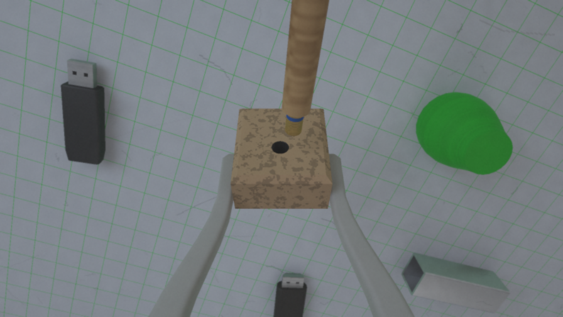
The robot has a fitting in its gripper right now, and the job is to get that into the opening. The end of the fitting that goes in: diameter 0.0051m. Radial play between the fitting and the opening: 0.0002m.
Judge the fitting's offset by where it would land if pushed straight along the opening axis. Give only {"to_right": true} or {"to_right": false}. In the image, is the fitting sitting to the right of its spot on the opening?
{"to_right": true}
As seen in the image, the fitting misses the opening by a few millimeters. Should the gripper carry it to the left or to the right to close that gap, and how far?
To the left, 3.9 mm
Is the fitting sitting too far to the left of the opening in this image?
No
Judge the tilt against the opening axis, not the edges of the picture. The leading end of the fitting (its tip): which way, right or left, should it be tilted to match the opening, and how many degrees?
Right, 4°
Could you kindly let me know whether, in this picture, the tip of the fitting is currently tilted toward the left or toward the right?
The tip is tilted toward the left.
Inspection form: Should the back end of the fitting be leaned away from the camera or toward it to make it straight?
The back end should be leaned 4° toward the camera.
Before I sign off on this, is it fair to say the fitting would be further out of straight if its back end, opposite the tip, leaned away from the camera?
Yes
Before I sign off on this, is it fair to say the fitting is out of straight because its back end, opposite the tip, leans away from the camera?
Yes
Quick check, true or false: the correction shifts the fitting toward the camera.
False
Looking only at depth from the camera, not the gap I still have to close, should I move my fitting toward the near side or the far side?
Toward the far side.
